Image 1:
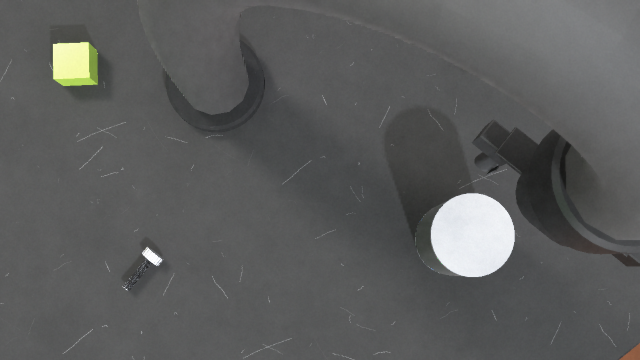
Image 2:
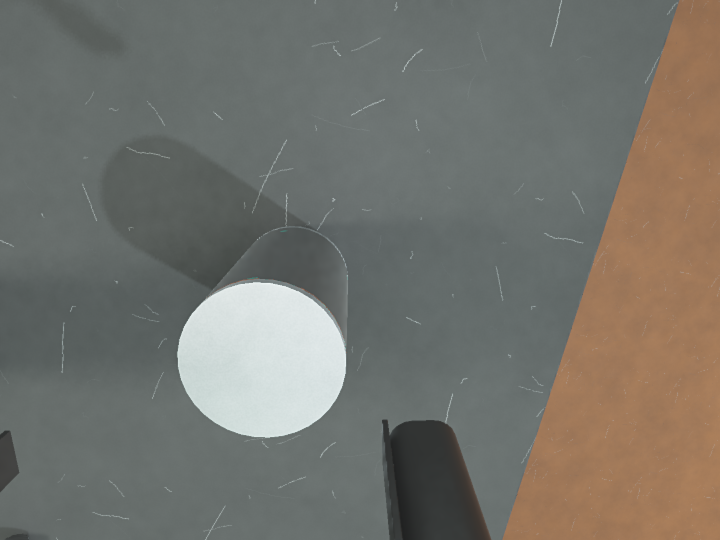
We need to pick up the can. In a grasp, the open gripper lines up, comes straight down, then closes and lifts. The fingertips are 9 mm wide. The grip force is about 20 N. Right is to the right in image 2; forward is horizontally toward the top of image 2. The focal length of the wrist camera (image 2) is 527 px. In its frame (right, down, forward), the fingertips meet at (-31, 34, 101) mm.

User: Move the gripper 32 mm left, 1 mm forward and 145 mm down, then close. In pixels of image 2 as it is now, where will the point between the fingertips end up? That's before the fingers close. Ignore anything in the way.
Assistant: (216, 260)

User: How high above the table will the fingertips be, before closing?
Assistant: 79 mm

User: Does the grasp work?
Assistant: No.

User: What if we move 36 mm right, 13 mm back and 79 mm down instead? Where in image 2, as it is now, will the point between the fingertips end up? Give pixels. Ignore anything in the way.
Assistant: (371, 346)

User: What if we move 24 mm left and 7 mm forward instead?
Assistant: (69, 416)

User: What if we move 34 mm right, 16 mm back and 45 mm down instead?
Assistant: (368, 403)

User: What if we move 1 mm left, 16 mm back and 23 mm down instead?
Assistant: (228, 448)

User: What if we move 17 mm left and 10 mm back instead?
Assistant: (118, 491)

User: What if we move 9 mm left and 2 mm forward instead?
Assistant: (149, 434)
